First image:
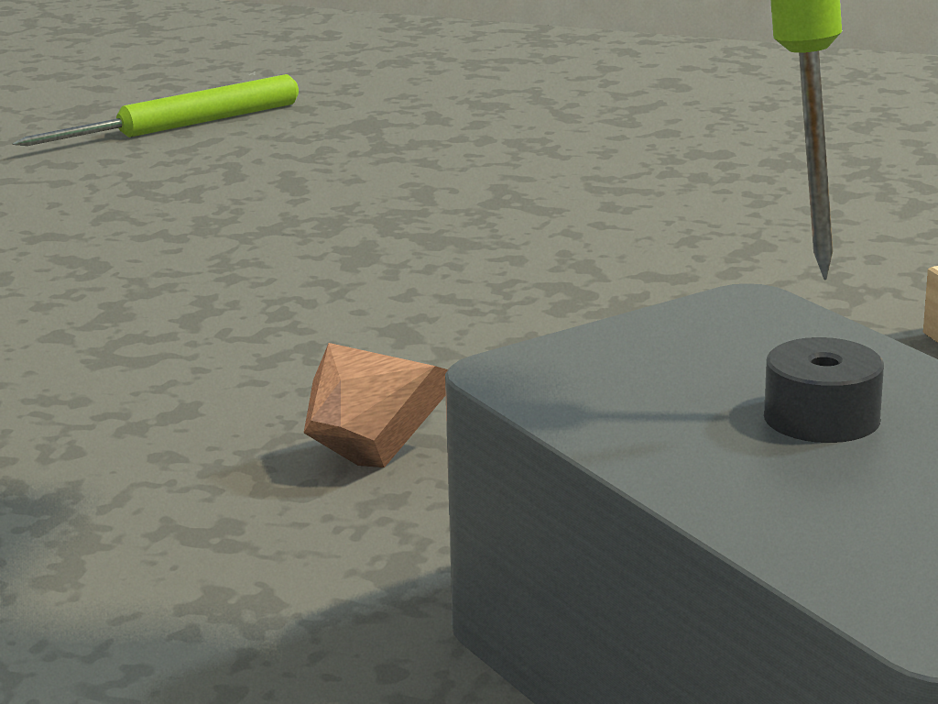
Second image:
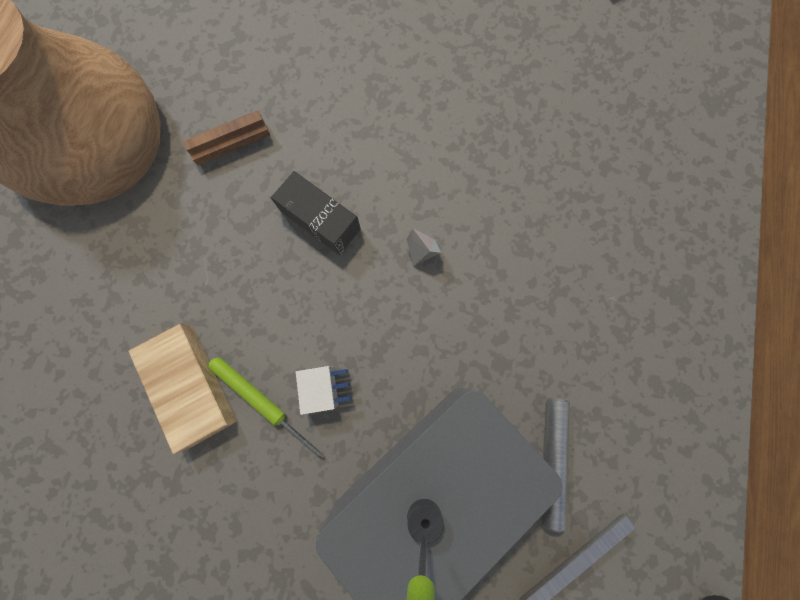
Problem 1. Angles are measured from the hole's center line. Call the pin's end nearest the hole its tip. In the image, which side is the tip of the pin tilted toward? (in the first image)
Right
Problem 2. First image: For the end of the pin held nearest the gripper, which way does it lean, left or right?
left
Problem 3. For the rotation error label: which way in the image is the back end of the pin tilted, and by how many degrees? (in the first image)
Left, 7°
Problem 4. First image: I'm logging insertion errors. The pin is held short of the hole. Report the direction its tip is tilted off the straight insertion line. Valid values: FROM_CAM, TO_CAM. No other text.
TO_CAM
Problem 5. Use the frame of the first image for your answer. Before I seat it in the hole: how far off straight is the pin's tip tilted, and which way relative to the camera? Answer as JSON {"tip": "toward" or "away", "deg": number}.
{"tip": "toward", "deg": 5}
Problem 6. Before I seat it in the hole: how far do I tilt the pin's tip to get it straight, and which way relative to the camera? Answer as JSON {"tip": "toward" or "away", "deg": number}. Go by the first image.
{"tip": "away", "deg": 5}
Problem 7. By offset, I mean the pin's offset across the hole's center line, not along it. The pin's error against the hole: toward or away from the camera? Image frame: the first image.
Away
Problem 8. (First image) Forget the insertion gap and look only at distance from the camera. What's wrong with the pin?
Too far from the camera.
